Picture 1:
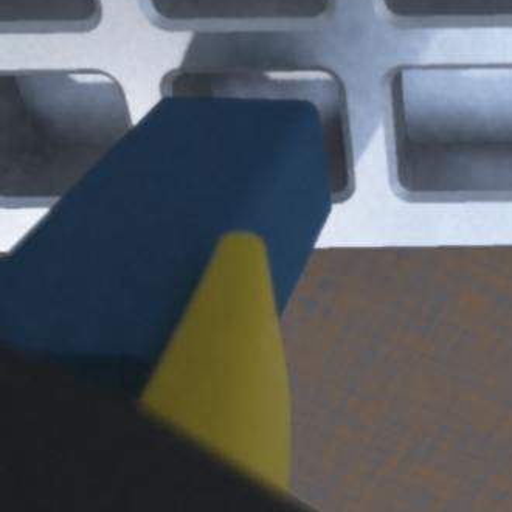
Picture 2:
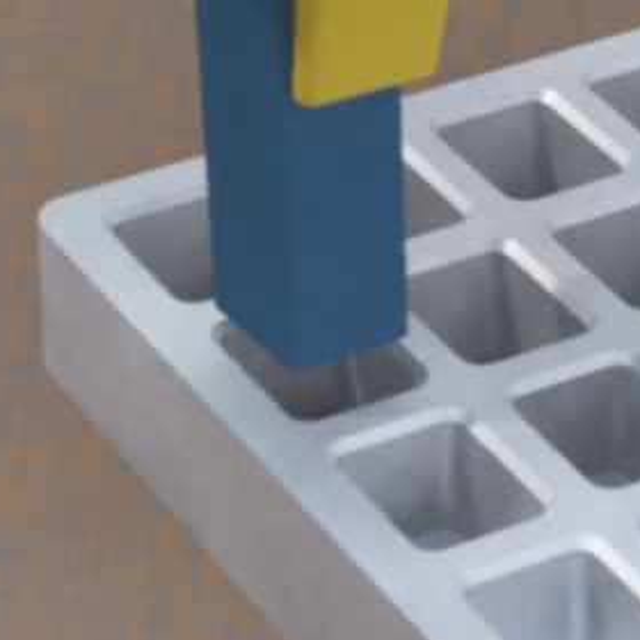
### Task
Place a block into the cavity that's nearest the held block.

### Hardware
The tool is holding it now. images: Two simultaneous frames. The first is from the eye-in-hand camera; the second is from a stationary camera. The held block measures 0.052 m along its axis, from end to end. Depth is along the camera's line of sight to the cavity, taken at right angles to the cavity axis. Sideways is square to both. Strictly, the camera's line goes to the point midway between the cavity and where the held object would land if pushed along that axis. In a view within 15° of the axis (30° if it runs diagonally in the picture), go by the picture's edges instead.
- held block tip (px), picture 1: [247, 159]
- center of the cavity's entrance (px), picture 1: [261, 139]
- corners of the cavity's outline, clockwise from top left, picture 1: [165, 76], [334, 74], [349, 196], [193, 198]
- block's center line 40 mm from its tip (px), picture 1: [117, 342]
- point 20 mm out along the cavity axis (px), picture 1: [227, 210]
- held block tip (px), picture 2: [310, 319]
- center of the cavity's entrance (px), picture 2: [318, 353]
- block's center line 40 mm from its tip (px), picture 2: [296, 17]
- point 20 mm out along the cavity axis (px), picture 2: [321, 216]
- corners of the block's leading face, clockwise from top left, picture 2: [209, 302], [327, 265], [414, 335], [293, 375]
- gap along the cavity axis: 4.8 mm
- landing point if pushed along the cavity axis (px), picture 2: [310, 351]
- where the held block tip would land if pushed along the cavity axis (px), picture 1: [254, 143]
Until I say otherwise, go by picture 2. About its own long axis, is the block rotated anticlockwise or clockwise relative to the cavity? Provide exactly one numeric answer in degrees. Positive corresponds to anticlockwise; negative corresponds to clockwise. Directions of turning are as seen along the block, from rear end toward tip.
0.0
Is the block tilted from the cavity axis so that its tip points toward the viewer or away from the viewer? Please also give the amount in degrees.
toward, 4.8°
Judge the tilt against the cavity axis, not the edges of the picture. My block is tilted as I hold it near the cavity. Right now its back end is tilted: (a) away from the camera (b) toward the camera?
a
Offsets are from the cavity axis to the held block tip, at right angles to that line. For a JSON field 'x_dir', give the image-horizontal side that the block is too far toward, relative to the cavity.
left
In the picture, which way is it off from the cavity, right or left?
left
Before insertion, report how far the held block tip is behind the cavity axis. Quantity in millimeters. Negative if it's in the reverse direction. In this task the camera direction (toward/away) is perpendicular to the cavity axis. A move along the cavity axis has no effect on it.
0.5
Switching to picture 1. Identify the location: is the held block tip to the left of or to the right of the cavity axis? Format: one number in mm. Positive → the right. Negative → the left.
-0.5
